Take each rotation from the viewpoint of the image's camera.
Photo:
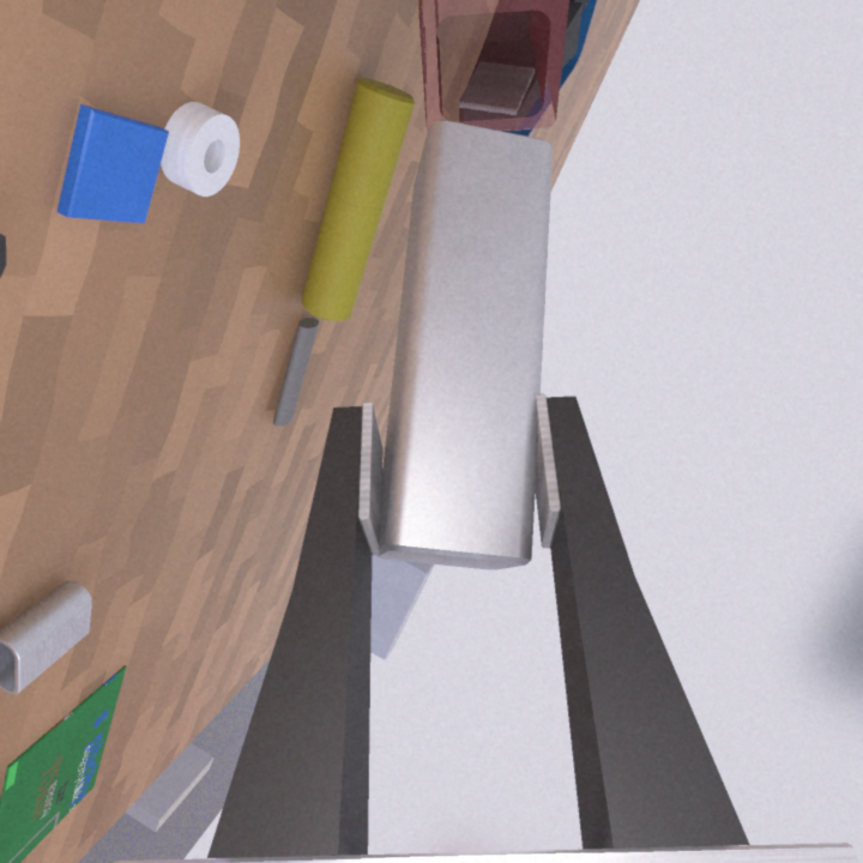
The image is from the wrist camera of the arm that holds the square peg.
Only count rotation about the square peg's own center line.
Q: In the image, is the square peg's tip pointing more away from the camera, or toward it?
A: away

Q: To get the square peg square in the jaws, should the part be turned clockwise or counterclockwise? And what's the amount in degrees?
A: counterclockwise, 13 degrees

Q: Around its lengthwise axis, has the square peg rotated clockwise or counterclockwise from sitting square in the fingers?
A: clockwise
